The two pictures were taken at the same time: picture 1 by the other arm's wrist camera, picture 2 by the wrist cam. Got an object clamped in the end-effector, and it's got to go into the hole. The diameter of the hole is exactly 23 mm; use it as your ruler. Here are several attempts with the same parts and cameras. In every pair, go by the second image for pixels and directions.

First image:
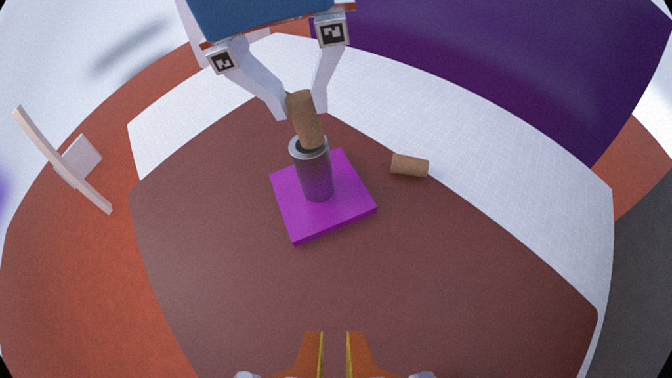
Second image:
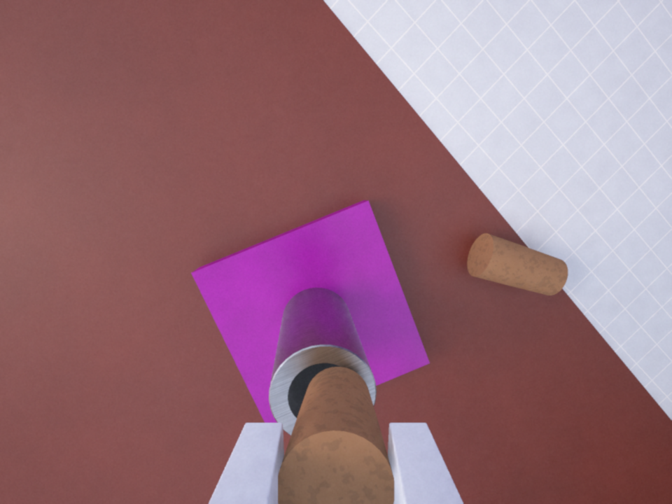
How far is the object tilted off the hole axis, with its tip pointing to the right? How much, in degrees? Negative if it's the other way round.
5
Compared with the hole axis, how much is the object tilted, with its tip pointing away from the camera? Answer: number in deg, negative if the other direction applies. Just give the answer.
10
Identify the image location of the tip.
(337, 398)
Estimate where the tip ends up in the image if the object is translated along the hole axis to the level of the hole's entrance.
(337, 395)
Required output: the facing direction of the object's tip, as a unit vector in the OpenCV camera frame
[0.02, -0.01, 1.00]

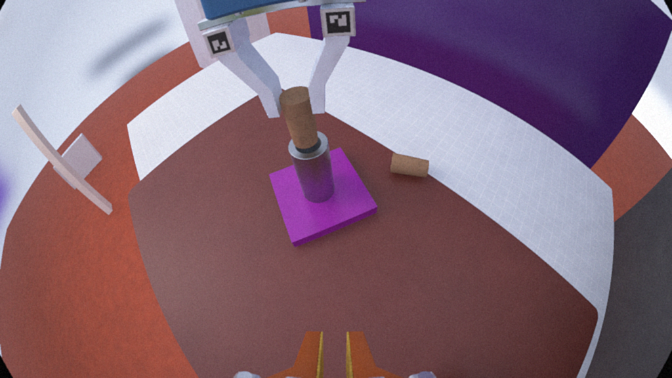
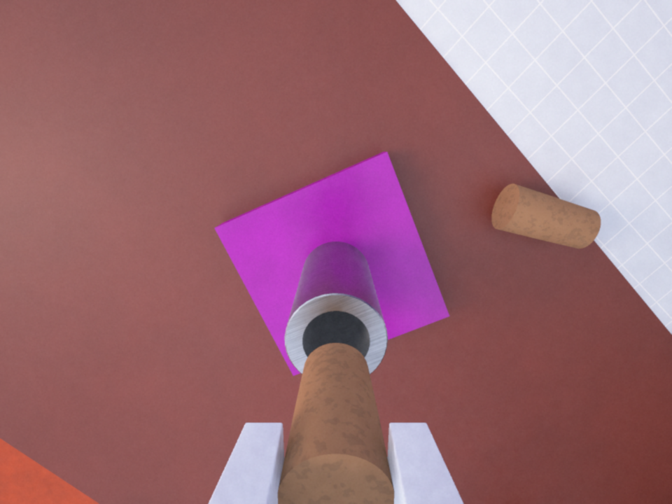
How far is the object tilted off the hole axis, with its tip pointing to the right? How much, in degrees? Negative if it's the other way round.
0
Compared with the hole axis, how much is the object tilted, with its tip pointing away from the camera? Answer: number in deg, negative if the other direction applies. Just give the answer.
0
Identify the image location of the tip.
(336, 372)
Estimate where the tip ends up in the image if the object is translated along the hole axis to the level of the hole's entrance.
(336, 354)
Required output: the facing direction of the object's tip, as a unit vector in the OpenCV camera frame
[0.00, -0.27, 0.96]

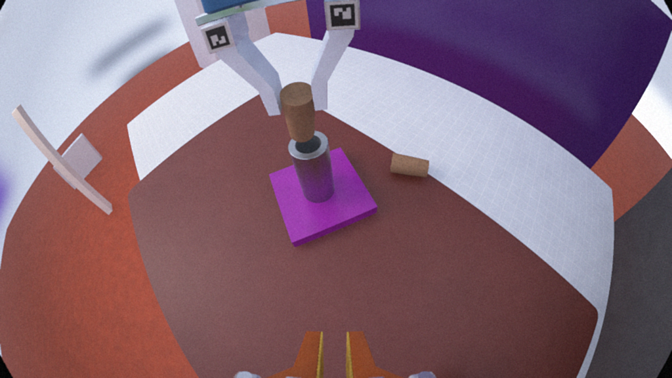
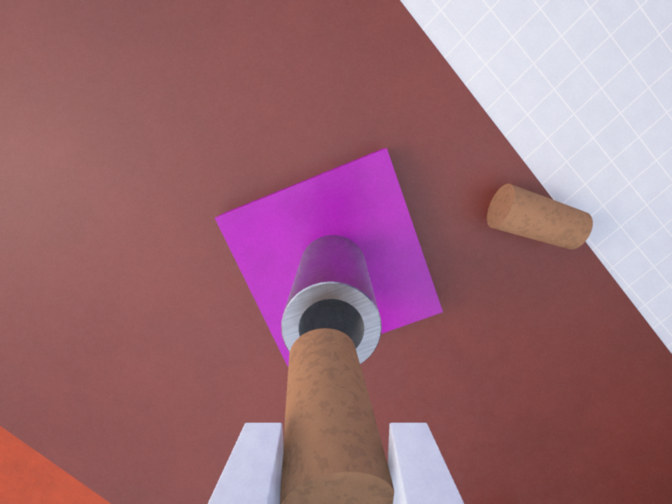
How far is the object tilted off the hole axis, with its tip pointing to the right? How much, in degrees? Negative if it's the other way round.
-7
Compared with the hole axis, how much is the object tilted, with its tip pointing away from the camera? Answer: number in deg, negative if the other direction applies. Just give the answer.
-11
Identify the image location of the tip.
(322, 354)
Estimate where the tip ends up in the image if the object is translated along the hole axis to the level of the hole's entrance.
(324, 331)
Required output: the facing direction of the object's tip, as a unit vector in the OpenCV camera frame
[-0.10, -0.45, 0.89]

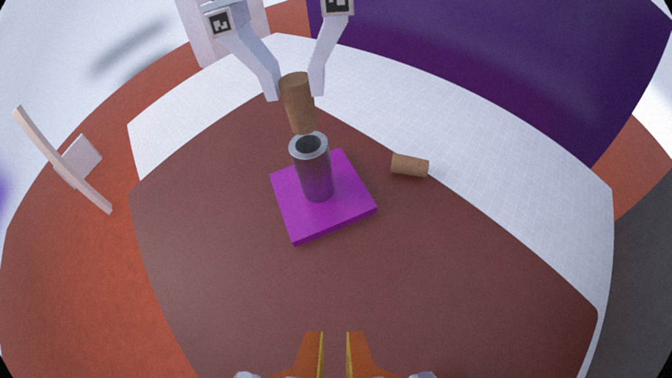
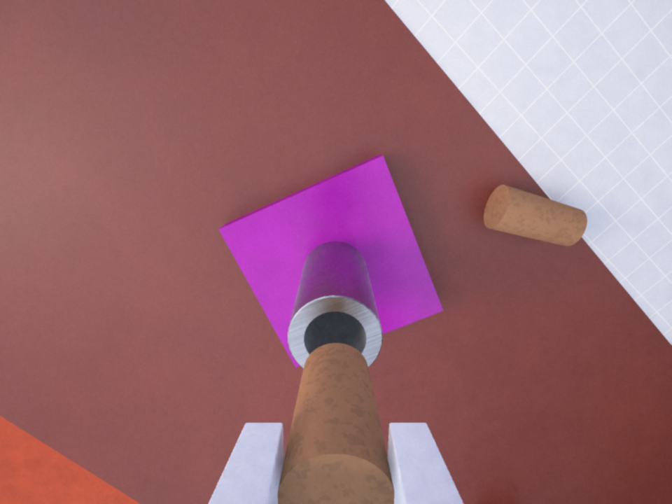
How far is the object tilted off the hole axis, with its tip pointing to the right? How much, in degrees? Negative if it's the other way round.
0
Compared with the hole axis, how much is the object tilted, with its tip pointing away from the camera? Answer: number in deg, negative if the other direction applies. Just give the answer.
2
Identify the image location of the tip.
(336, 372)
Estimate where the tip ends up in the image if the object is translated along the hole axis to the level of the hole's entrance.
(335, 339)
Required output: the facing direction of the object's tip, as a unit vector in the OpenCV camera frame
[0.00, -0.27, 0.96]
